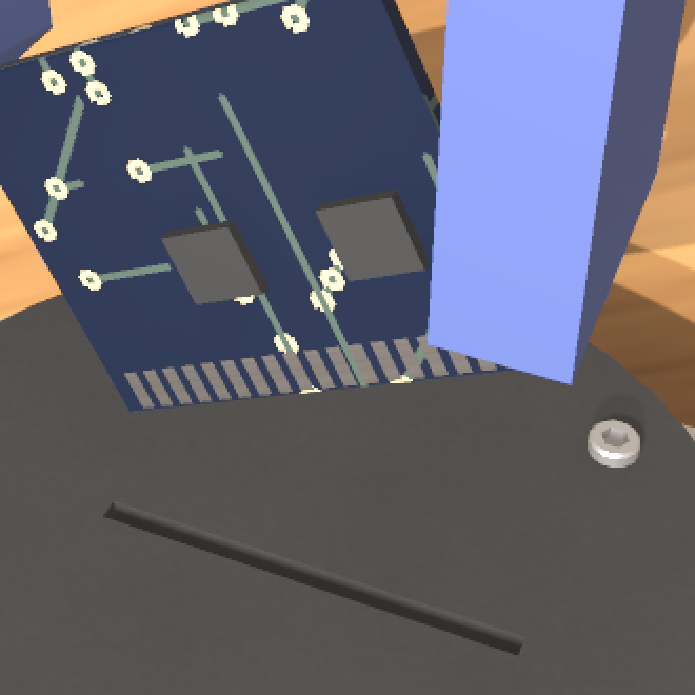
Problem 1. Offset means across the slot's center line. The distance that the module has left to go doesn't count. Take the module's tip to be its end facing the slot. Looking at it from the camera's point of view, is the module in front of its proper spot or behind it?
behind
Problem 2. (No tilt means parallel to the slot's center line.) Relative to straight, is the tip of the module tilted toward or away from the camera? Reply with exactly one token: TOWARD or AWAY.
TOWARD
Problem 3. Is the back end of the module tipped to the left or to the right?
left
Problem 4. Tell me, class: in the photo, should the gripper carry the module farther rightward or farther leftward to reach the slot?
It should carry it farther leftward.
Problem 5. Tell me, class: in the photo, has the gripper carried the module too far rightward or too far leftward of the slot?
It has carried it too far rightward.
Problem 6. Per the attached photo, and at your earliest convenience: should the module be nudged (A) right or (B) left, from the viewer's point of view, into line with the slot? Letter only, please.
B
